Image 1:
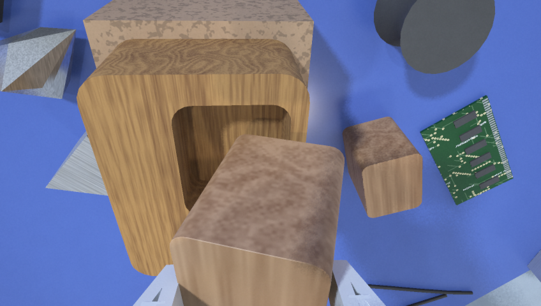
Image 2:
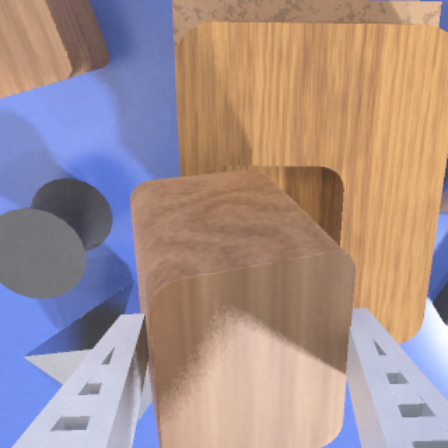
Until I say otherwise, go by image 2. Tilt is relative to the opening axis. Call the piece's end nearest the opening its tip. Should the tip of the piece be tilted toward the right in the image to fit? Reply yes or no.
yes
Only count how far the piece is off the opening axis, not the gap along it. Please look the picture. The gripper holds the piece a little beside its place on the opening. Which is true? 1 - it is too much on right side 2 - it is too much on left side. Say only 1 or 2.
2
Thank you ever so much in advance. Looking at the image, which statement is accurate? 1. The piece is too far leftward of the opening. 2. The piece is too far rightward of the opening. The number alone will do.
1
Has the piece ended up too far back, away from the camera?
No
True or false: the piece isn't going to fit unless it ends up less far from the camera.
False
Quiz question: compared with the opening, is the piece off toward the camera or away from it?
Toward it
